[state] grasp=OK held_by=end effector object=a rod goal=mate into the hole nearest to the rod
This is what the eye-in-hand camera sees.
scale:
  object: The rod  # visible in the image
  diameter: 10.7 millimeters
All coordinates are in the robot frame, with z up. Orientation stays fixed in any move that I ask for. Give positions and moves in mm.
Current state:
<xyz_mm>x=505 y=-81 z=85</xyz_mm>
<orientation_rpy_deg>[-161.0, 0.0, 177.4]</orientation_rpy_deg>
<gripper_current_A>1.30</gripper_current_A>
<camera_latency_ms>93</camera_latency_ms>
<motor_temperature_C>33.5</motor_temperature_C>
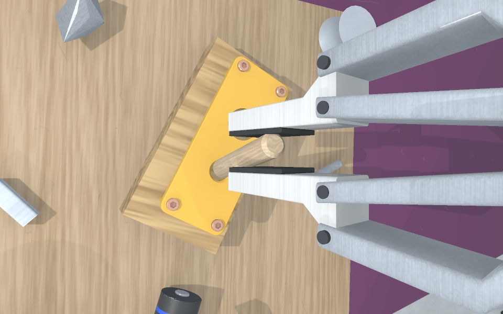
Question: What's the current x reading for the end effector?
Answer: 505 mm
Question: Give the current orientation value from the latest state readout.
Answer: [-161.0, 0.0, 177.4]
